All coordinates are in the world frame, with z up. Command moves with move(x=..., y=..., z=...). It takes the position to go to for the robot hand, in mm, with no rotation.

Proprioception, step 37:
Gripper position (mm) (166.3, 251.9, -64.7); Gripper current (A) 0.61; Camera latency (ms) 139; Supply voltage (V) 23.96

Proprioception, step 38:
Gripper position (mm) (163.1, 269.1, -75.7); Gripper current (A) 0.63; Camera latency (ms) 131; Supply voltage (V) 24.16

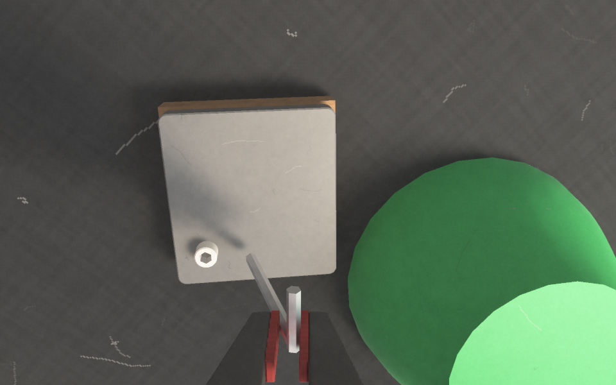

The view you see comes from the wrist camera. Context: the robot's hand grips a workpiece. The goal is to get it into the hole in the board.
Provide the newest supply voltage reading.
24.16 V
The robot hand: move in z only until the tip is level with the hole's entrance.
move(x=163.1, y=269.1, z=-76.3)
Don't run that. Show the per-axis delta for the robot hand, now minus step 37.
(-3.2, 17.2, -11.0)
